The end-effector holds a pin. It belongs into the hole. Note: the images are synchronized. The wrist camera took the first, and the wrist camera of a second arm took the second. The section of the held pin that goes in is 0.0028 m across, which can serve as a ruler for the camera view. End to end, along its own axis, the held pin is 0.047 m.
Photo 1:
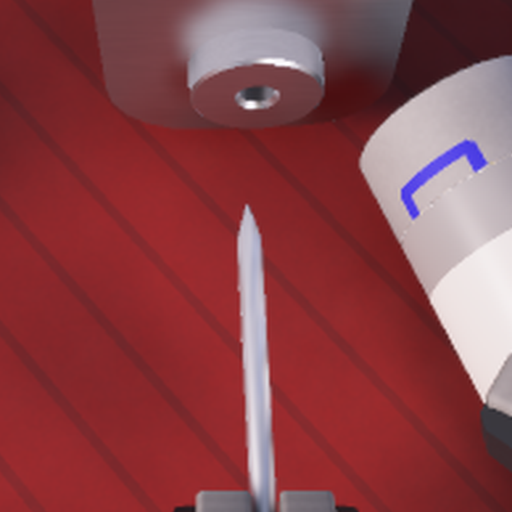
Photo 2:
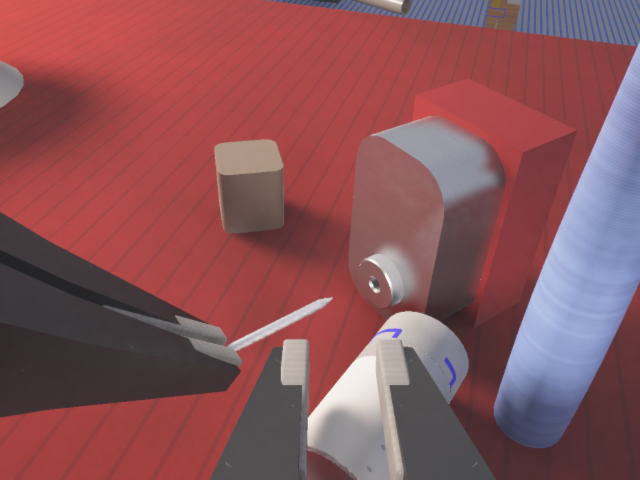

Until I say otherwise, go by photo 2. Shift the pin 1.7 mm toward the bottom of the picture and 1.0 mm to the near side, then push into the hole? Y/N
Yes. It's already straight, so go ahead.
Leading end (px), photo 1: [247, 205]
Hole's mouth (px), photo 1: [257, 97]
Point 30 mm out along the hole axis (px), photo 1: [271, 333]
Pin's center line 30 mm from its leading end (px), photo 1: [261, 462]
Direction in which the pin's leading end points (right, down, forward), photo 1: [-0.04, -0.94, 0.33]
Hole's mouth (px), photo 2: [374, 284]
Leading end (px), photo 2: [332, 298]
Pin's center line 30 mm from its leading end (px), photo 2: [242, 343]
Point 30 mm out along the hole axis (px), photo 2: [290, 324]
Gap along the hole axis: 14.4 mm
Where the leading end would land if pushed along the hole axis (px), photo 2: [370, 280]
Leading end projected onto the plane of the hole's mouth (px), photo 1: [241, 97]
